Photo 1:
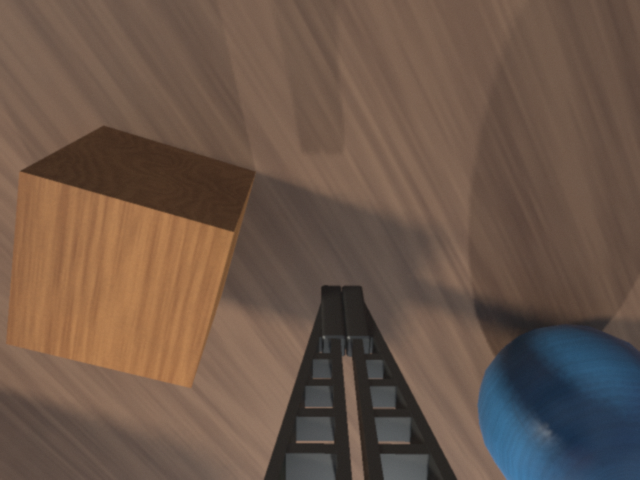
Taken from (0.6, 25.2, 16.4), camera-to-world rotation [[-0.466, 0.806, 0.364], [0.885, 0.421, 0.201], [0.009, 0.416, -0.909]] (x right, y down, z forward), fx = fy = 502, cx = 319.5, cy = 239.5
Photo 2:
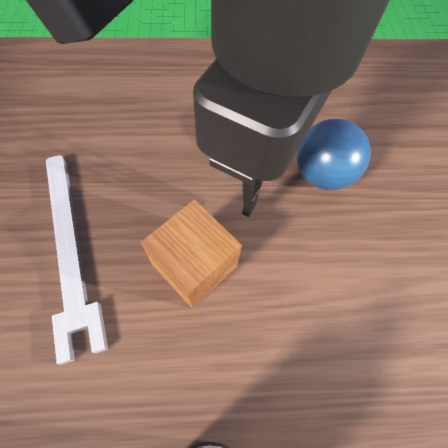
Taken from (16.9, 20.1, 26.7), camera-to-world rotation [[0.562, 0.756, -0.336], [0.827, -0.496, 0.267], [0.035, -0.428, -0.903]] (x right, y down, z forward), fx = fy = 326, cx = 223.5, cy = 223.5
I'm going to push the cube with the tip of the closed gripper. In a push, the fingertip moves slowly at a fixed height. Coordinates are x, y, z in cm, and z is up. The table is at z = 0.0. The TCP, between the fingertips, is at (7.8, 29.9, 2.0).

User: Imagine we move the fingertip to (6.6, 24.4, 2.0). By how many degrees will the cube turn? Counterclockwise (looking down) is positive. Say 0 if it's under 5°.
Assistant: 33
